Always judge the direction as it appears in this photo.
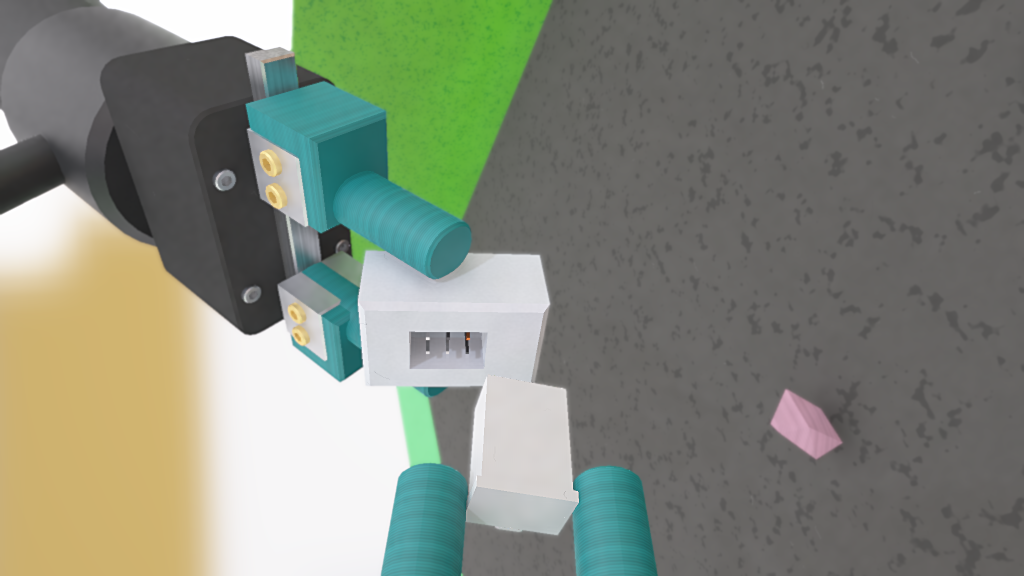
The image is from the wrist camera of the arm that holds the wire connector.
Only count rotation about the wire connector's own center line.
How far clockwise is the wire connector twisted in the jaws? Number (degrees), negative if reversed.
+14
